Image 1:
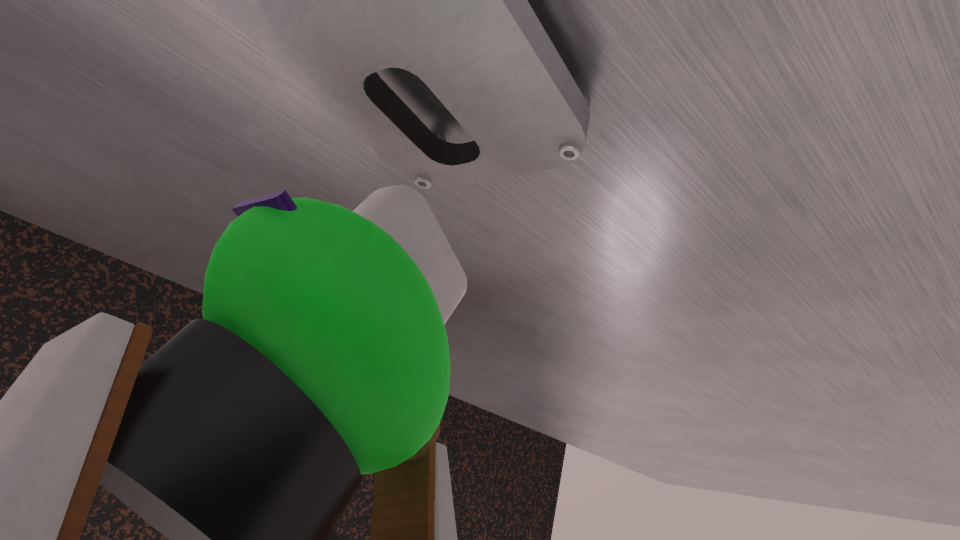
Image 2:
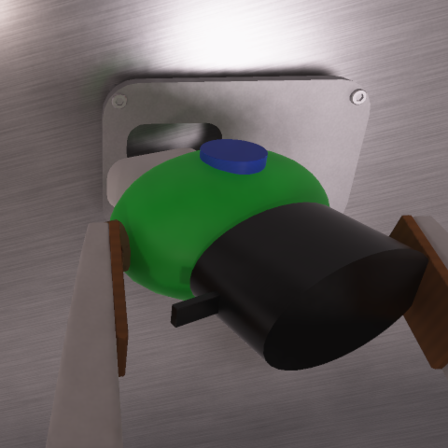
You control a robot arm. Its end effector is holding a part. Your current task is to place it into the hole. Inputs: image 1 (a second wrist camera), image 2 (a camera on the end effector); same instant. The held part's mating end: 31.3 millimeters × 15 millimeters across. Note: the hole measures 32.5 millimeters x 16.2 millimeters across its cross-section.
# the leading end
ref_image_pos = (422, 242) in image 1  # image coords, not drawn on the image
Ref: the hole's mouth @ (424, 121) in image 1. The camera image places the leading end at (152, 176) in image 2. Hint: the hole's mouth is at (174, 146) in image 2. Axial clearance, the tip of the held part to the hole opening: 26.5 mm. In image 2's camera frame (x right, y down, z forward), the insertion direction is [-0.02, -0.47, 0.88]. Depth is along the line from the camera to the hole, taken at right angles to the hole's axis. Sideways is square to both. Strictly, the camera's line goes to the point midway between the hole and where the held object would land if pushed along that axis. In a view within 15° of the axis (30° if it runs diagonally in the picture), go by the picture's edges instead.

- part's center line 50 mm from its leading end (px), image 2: (274, 257)
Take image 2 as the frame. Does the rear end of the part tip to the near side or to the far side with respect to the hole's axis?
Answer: far side
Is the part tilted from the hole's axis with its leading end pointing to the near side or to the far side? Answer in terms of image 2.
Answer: near side
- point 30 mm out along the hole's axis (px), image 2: (191, 179)
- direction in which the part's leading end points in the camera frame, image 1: [0.41, -0.61, 0.68]
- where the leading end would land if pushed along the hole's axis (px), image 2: (142, 147)
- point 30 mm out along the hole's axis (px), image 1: (385, 231)
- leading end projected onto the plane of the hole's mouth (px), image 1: (451, 150)
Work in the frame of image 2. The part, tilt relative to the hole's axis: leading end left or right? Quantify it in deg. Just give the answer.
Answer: left, 21 deg
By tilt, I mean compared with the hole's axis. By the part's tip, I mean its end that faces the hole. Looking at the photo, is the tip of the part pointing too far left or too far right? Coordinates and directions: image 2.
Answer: It's pointing too far left.
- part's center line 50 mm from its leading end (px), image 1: (275, 418)
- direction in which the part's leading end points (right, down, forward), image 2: [-0.43, -0.44, 0.79]
